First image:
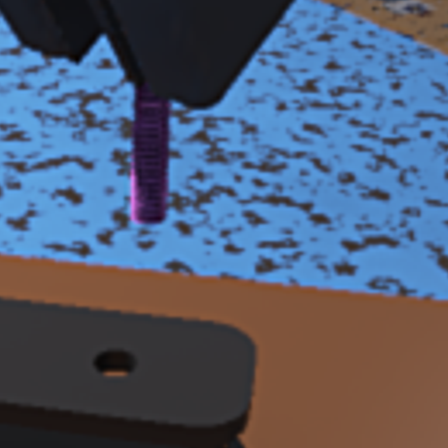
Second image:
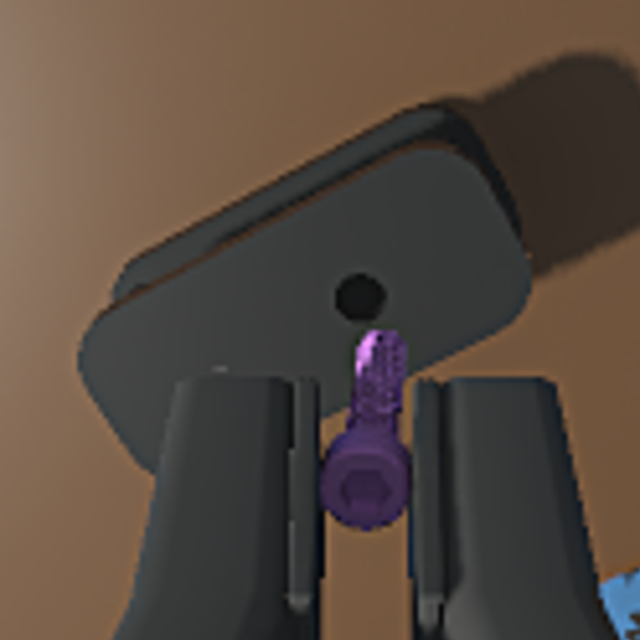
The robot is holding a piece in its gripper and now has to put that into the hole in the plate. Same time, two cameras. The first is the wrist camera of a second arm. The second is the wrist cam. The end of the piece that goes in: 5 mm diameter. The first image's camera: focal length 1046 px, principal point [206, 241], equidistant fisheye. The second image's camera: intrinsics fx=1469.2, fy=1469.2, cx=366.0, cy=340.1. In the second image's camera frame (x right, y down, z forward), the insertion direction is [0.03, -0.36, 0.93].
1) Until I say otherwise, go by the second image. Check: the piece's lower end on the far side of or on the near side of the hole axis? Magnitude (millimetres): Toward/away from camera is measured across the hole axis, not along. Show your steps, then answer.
The second image: tip at [383, 350], hole at [360, 298]
The first image: tip at [148, 217], hole at [115, 362]
Let g be the gap along the axis, d the offset away from the second image's camera, and s the offset to the right in the second image
s ≈ 3.0 mm
In the second image it looks 5.1 mm out along the axis: 0.34 g + 0.94 d - 0.02 s = 5.1
In the first image it looks 18.9 mm out along the axis: 0.8 g - 0.43 d - 0.42 s = 18.9
Solving: g = 23.6 mm, d = -3.0 mm
Answer: Near side, 3.0 mm

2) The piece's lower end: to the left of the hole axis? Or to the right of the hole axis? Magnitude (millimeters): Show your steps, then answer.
Tip at [383, 350], hole at [360, 298]
Gap along the axis ≈ 23.6 mm
Pushed straight in, it lands at [387, 276]
Its miss has a component of 25.1 px right
Scale that way ≈ 8.4 px/mm
Offset = 25.1 / 8.4 = 3.0 mm
Answer: Right, 3.0 mm

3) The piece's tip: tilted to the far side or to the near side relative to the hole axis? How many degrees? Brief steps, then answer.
Tip at [383, 350]
30 mm back along its center line: [367, 471]
If it were straight, that would be at [375, 481]
The difference has a component of 9.2 px to the near side
At about 10.6 px/mm, that's 9.2 / 10.6 = 0.9 mm
Its rear end leans asin(0.9 / 30) = 2° that way, so its tip points to the far side
Answer: Far side, 2°

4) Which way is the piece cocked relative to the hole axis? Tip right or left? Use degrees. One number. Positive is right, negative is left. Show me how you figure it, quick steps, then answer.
Tip at [383, 350]
30 mm back along its center line: [367, 471]
If it were straight, that would be at [375, 481]
The difference has a component of 9.1 px left
At about 11.82 px/mm, that's 9.1 / 11.82 = 0.8 mm
Its rear end leans asin(0.8 / 30) = 2° that way, so its tip points right
Answer: 2
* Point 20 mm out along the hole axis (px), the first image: [115, 241]
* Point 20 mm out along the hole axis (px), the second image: [353, 362]
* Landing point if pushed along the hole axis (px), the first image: [145, 362]

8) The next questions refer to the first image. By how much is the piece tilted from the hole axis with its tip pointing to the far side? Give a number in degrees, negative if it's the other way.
-2
